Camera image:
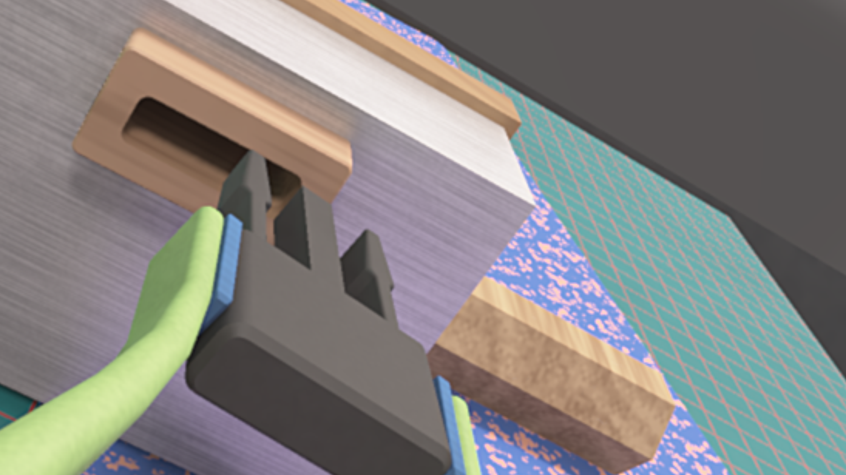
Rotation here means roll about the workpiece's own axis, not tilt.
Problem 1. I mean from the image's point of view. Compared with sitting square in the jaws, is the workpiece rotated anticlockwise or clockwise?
Anticlockwise
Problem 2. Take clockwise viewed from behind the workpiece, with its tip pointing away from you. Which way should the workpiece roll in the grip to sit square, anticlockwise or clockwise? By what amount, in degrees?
Clockwise, 3°
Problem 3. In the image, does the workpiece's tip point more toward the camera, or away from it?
Away
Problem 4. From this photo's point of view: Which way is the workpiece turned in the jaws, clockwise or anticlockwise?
Anticlockwise
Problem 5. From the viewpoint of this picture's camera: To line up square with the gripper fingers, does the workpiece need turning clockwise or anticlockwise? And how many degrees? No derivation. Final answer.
Clockwise, 3°
